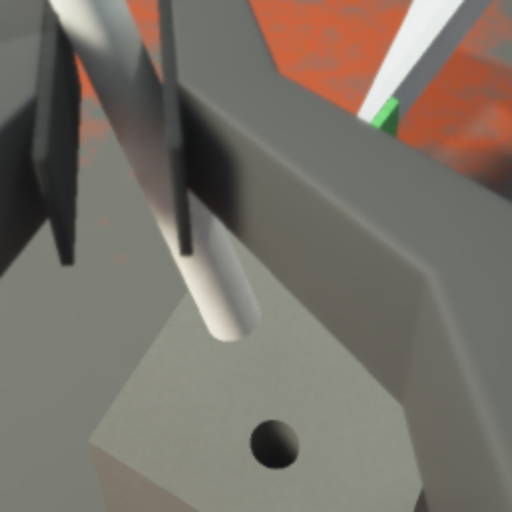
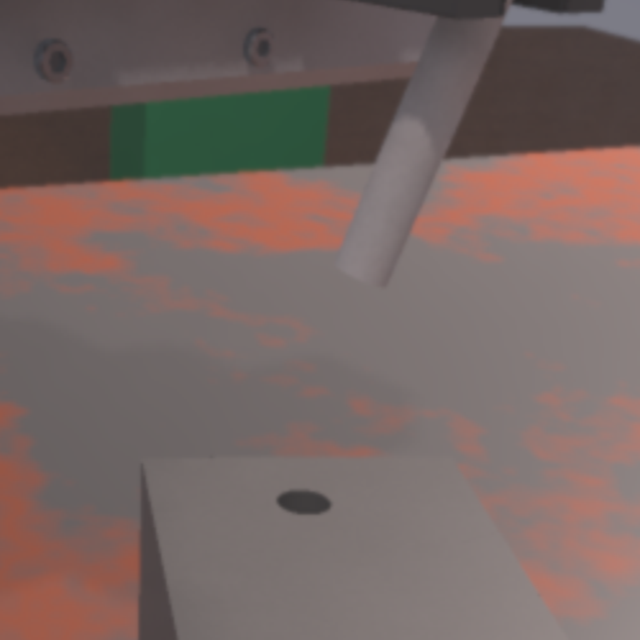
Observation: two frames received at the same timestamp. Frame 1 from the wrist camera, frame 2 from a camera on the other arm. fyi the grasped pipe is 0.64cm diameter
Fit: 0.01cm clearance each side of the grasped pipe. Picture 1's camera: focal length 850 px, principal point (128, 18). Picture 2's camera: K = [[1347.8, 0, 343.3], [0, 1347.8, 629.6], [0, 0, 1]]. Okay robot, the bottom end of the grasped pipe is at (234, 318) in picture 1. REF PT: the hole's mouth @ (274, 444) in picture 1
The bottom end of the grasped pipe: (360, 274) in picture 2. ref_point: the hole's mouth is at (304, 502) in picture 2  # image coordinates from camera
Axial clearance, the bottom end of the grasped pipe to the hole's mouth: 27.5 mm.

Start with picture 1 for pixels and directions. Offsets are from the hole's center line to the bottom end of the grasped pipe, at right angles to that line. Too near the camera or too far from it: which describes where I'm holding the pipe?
Too far from it.

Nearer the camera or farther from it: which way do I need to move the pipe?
Nearer the camera.

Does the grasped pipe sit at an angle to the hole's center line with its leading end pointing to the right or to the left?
Right
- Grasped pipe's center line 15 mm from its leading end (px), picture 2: (416, 142)
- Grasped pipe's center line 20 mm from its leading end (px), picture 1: (175, 189)
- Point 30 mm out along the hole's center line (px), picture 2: (326, 254)
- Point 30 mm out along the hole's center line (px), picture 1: (273, 313)

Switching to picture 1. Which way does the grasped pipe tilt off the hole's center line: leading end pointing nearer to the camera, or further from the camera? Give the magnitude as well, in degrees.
9° nearer

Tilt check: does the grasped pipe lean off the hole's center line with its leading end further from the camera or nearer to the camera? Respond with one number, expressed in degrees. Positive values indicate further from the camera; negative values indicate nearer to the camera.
-9

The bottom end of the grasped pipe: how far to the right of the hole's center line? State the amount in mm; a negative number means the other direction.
-4

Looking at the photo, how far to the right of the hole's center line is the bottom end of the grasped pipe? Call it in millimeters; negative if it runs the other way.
-4
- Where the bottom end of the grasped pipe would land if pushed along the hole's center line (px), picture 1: (241, 436)
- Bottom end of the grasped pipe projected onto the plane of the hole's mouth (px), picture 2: (337, 496)

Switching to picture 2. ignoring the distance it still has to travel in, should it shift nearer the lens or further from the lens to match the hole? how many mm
nearer the lens, 2 mm

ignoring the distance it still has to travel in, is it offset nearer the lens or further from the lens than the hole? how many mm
further from the lens, 2 mm
